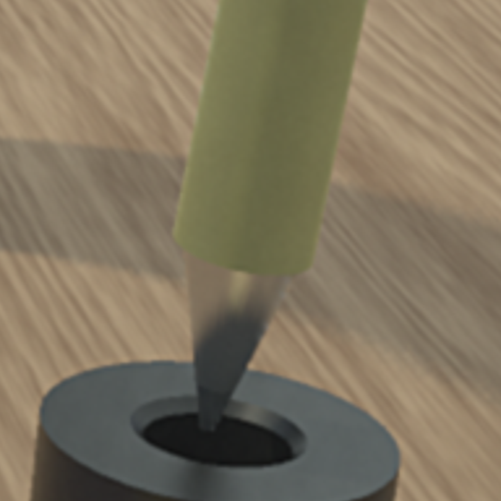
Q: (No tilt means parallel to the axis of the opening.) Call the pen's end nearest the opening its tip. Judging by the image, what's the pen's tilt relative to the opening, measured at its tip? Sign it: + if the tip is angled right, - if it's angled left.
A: -4°
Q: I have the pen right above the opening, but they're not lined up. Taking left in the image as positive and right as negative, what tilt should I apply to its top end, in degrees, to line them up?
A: 4°
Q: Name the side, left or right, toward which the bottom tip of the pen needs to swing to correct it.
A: right
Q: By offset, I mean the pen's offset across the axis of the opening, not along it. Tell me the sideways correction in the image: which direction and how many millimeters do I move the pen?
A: Right, 0.9 mm
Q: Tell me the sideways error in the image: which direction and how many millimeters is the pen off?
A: Left, 0.9 mm
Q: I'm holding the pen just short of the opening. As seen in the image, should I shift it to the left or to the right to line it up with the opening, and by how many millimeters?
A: To the right, 0.9 mm
